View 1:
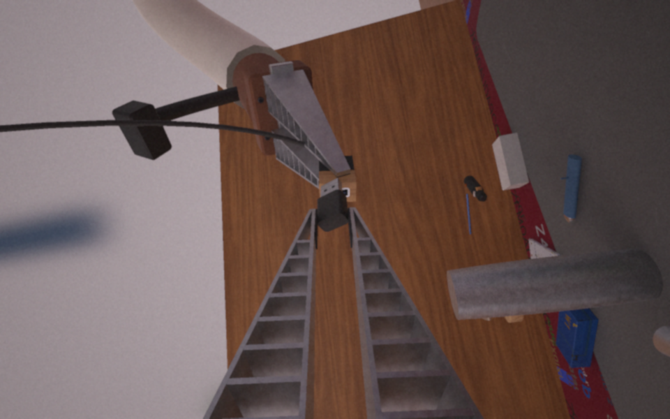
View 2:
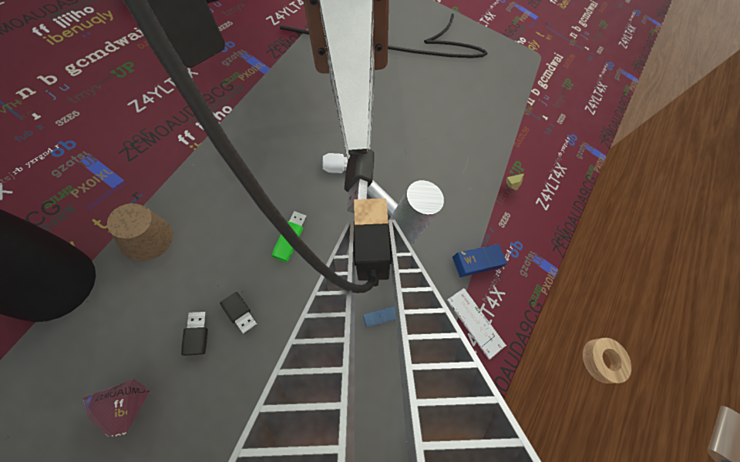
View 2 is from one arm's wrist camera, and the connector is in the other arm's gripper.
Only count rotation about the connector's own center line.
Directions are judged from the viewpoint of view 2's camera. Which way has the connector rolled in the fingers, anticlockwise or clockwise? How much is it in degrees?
Clockwise, 30°
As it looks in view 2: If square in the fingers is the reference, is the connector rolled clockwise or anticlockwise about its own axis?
Clockwise
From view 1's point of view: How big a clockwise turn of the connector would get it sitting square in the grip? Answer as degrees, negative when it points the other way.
30
